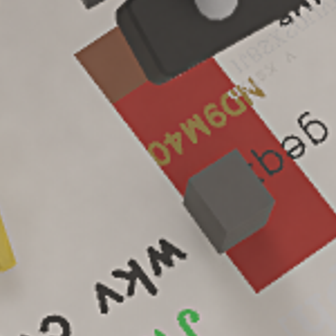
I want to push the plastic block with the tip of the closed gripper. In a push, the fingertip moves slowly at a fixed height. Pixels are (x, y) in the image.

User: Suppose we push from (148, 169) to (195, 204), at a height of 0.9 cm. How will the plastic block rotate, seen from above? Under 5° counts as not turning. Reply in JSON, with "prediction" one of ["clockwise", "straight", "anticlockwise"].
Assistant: {"prediction": "anticlockwise"}

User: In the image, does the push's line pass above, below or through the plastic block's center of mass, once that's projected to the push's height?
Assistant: Below it

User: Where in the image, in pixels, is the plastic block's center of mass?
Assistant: (227, 202)

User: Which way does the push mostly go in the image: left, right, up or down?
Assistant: right
